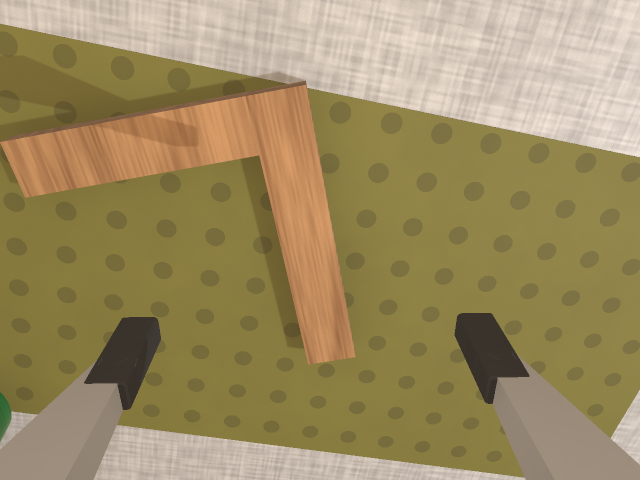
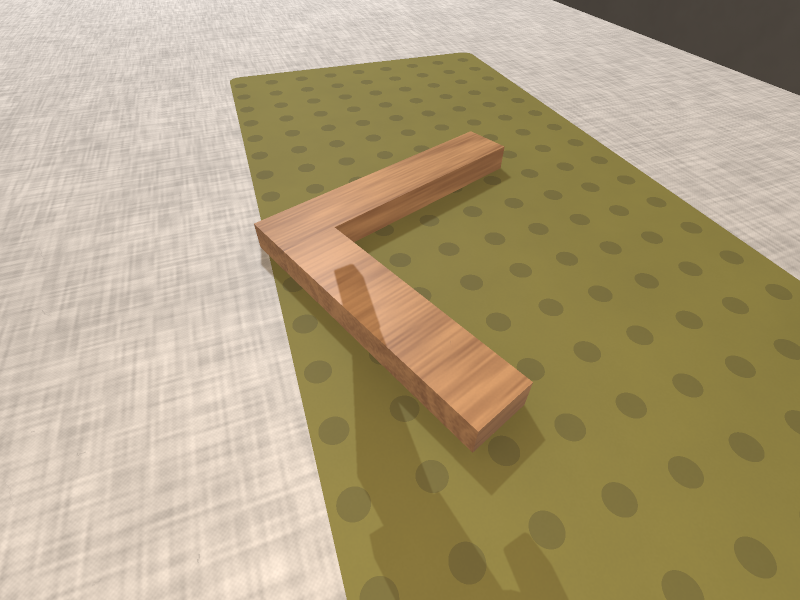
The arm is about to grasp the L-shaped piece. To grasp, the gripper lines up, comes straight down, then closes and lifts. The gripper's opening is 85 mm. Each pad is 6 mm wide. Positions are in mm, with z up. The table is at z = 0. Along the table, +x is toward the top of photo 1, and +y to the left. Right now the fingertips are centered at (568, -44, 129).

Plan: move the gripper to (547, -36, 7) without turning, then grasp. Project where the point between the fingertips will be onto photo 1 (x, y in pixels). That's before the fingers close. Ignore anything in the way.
(292, 226)

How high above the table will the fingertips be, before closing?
7 mm

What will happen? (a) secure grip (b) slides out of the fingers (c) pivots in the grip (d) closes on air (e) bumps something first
a

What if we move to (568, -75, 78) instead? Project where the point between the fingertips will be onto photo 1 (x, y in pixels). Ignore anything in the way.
(388, 247)

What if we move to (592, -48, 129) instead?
(321, 253)

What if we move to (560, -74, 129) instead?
(408, 348)

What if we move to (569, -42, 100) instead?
(301, 276)

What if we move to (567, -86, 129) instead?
(451, 329)

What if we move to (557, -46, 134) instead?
(315, 367)

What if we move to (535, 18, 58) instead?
(168, 298)

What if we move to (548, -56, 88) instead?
(338, 307)
